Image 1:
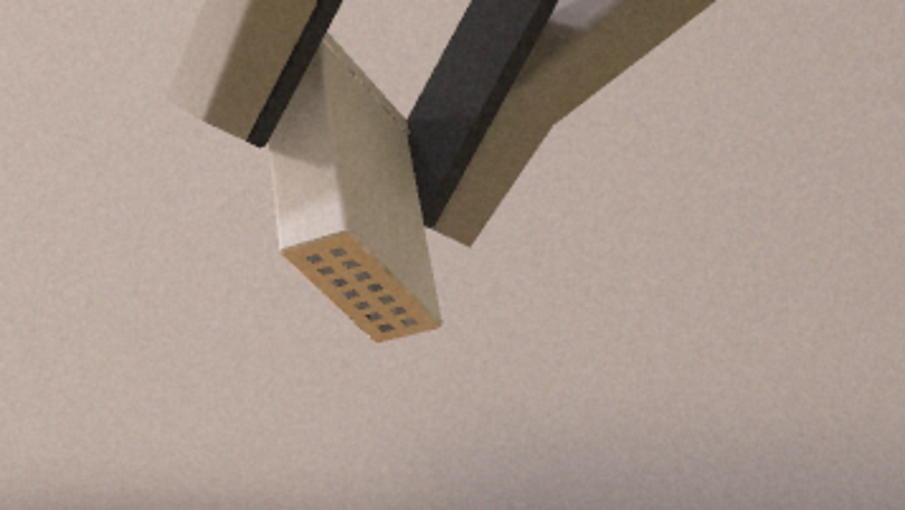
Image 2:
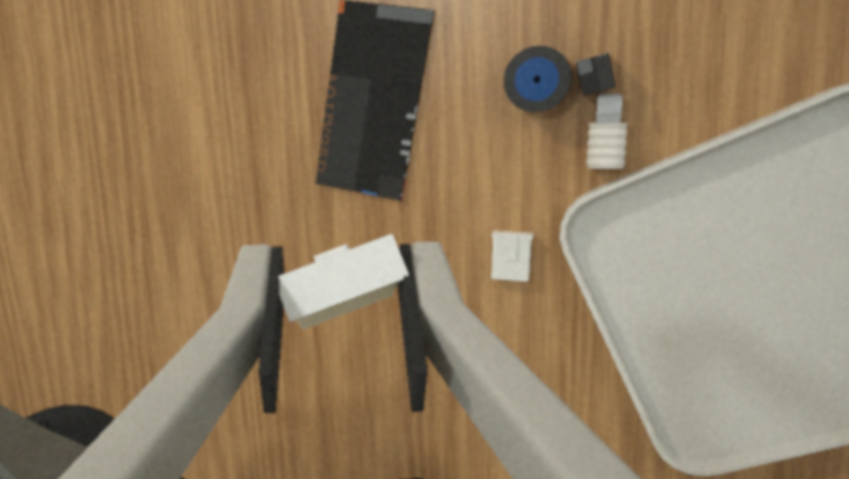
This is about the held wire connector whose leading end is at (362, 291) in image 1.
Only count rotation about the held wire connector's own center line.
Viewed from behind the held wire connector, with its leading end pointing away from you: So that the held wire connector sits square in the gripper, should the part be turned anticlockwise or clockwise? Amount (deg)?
clockwise, 19.9°

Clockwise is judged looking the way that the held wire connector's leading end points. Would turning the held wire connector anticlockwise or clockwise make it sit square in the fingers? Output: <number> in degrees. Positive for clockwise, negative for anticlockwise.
+19.9

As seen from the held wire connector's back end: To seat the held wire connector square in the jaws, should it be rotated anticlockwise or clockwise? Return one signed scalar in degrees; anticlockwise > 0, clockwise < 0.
-19.9

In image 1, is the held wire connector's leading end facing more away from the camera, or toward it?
toward

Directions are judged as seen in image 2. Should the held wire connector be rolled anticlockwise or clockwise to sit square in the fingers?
clockwise
